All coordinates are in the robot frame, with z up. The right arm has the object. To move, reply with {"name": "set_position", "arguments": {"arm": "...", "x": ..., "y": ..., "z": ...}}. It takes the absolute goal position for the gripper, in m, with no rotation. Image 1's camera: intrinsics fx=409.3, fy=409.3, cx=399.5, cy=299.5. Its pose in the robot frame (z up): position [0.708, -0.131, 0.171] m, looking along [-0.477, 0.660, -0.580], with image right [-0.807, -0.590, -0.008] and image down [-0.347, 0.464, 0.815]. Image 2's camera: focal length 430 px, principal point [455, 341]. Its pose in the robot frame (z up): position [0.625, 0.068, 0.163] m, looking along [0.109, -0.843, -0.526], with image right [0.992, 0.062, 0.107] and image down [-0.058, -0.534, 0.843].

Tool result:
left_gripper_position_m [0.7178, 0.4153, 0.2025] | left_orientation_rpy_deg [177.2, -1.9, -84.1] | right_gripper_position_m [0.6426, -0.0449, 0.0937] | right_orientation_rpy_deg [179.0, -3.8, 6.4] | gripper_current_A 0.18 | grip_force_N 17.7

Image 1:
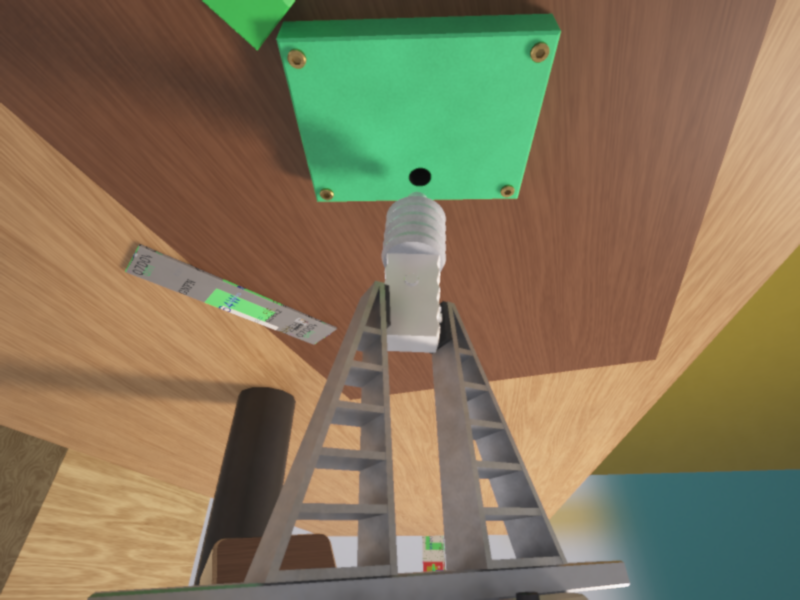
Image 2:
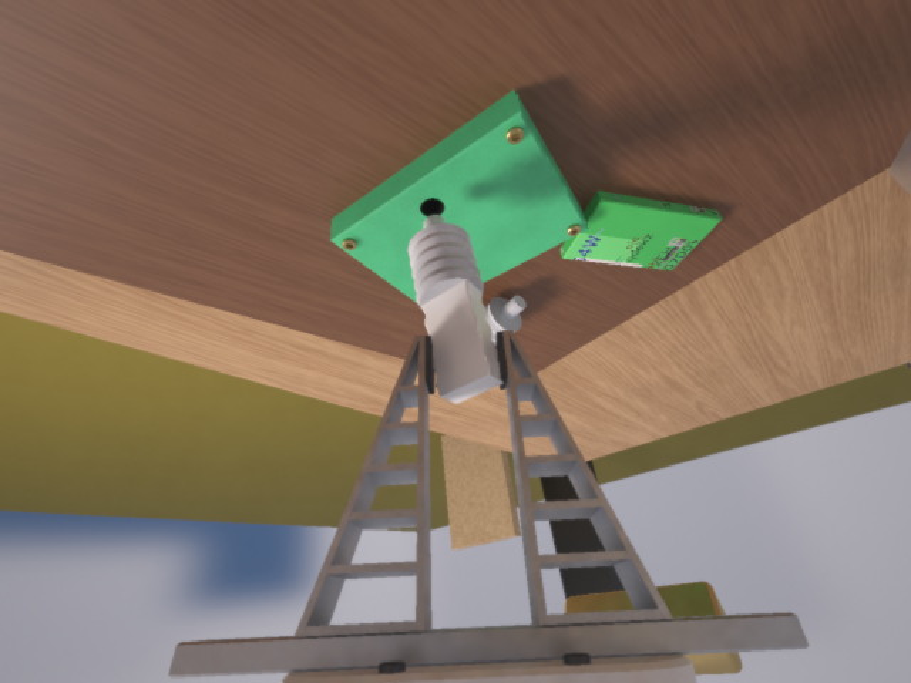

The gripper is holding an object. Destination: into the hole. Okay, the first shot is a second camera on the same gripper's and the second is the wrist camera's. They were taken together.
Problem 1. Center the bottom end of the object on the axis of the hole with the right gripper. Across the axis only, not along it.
{"name": "set_position", "arguments": {"arm": "right", "x": 0.6428, "y": -0.0476, "z": 0.0937}}
